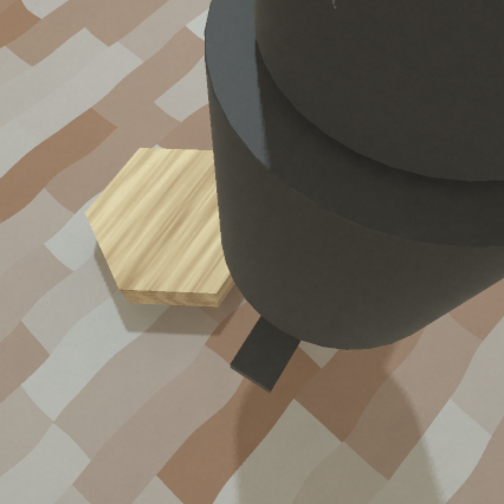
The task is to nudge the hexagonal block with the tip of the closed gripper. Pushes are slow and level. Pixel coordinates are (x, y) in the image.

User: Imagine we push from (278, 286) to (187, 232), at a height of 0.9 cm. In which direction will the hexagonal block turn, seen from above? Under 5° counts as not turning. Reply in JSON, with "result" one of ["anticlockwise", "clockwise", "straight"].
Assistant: {"result": "straight"}
